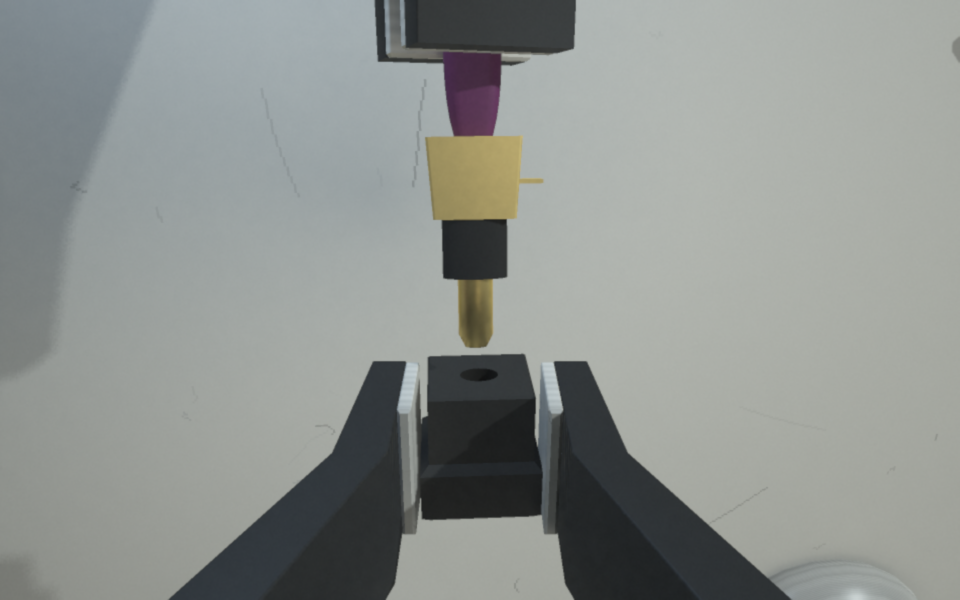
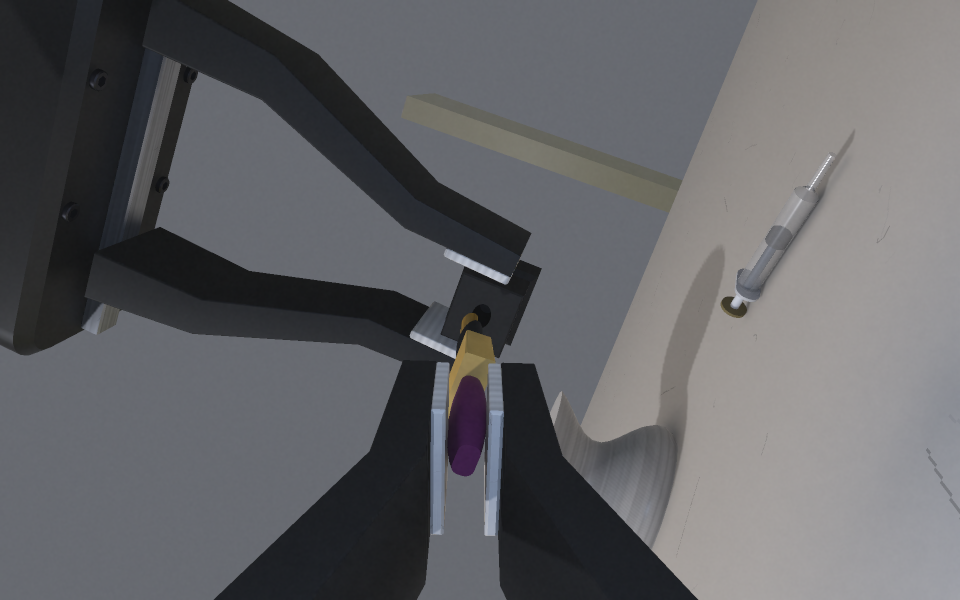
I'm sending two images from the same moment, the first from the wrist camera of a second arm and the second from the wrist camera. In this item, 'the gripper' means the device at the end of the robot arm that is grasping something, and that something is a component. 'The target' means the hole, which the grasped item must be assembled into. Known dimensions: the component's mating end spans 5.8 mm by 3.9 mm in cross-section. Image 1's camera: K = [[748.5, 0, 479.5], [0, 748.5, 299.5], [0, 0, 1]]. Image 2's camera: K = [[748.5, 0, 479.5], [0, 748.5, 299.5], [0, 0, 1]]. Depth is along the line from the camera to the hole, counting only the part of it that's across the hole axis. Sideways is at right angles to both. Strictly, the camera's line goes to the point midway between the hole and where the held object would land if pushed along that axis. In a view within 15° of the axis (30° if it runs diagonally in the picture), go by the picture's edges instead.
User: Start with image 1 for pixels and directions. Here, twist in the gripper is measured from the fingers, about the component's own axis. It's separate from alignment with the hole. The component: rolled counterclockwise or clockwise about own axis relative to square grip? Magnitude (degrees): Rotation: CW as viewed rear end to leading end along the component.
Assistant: 18° clockwise
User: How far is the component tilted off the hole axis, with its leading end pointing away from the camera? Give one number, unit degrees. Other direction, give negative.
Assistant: -11
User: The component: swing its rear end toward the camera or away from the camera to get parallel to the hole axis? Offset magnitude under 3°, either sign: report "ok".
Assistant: Toward
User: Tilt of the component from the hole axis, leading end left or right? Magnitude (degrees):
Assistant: 1° right
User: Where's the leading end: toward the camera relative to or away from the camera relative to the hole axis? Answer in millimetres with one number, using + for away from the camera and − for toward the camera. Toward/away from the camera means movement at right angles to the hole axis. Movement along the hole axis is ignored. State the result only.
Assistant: -2
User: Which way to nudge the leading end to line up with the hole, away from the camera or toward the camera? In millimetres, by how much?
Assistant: 2 mm away
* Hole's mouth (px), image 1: (479, 374)
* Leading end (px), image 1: (476, 346)
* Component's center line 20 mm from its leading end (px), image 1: (474, 225)
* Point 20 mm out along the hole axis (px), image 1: (479, 265)
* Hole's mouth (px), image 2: (481, 316)
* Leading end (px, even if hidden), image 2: (469, 320)
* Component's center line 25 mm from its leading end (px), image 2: (468, 368)
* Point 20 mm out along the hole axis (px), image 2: (464, 346)
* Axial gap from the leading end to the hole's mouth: 6 mm
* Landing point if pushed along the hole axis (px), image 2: (474, 311)
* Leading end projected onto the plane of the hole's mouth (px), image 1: (476, 379)
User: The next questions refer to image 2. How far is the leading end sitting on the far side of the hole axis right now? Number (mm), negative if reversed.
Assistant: 0
